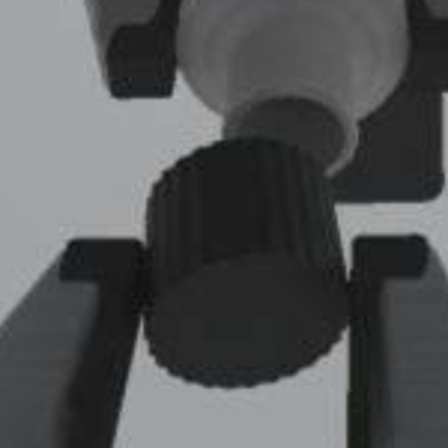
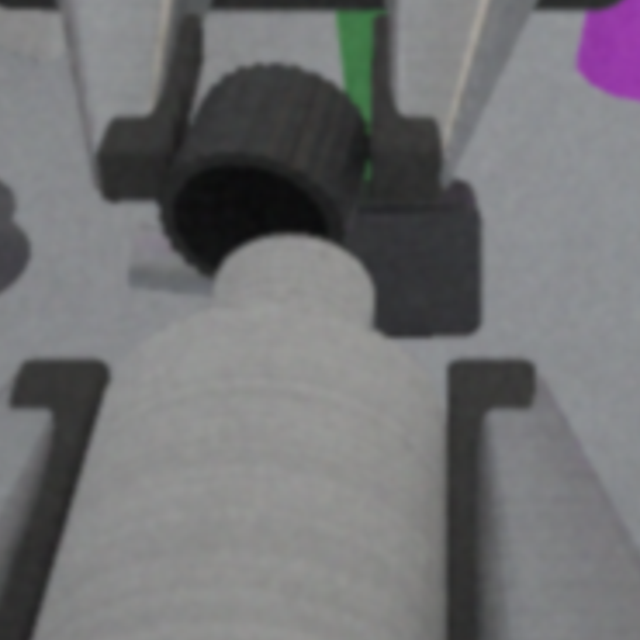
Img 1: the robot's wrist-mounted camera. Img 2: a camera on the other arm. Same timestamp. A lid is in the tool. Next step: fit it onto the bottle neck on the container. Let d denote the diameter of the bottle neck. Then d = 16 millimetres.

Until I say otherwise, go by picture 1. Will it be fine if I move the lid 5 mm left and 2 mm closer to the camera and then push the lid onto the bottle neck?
No. That move goes the wrong way. Swing the lid's tail end 8 degrees left, pivoting on its leading end. Shift the lid 5 mm right and 2 mm closer to the camera. Then slide it straight on.
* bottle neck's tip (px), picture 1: (289, 139)
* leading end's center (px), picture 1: (239, 204)
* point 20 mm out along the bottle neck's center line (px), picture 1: (284, 287)
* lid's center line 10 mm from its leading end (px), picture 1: (246, 282)
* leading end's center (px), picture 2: (250, 225)
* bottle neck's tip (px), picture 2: (294, 294)
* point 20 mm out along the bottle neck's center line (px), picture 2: (313, 162)
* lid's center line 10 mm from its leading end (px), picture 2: (274, 160)
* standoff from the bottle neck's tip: 8 mm
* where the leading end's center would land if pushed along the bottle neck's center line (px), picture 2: (239, 280)
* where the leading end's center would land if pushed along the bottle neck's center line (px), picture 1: (244, 151)
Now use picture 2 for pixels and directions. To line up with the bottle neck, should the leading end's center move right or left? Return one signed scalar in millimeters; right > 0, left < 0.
6
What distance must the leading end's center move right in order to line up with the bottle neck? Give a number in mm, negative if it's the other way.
6
